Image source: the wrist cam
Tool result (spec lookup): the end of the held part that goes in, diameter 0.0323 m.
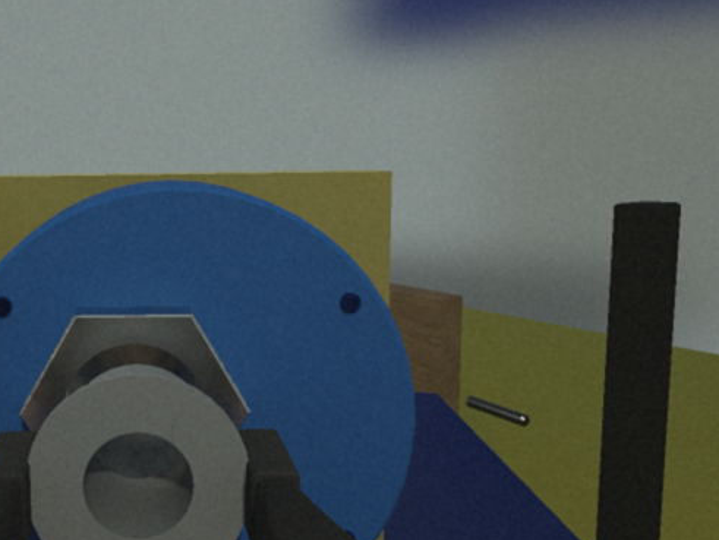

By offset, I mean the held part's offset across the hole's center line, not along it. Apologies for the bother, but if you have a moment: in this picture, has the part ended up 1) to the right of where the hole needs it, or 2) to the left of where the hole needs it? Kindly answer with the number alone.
1

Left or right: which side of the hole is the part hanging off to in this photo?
right
